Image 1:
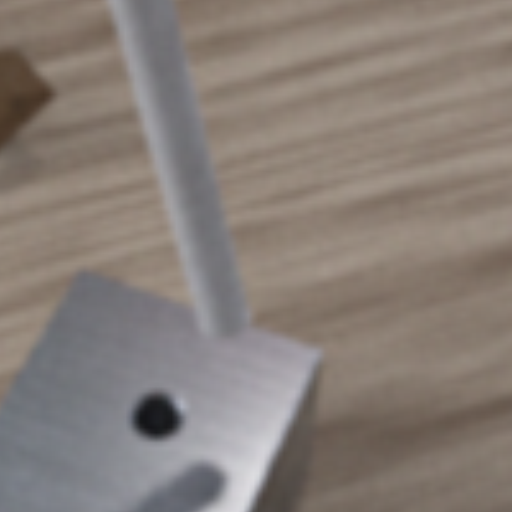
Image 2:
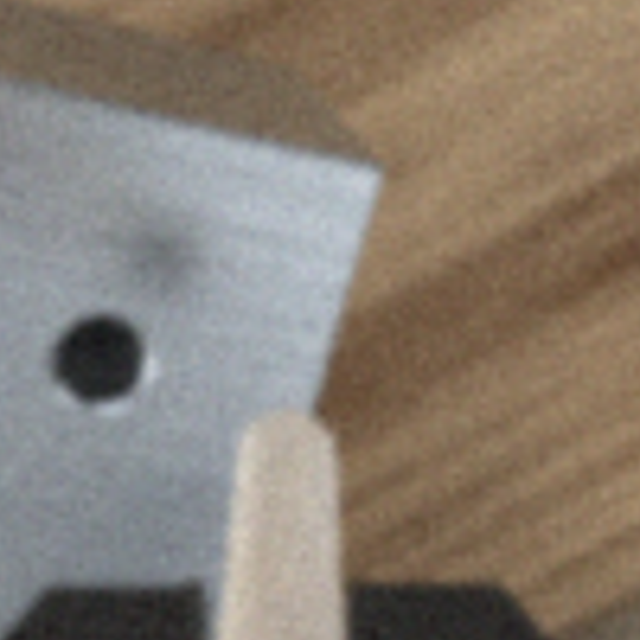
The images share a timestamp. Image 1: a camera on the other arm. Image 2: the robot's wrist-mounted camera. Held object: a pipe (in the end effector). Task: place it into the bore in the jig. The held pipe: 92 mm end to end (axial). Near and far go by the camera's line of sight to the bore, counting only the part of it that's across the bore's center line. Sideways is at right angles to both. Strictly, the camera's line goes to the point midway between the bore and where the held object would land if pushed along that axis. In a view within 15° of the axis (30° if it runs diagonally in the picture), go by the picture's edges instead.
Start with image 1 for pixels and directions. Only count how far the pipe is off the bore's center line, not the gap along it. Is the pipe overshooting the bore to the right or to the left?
right

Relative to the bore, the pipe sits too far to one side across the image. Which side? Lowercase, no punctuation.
right

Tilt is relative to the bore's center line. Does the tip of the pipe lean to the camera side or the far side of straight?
It leans to the camera side, by 11°.

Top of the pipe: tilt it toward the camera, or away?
Toward

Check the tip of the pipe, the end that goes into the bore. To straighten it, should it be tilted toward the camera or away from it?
Away from it

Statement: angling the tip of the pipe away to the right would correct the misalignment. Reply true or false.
false

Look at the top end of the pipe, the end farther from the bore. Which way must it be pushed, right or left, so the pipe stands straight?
Right
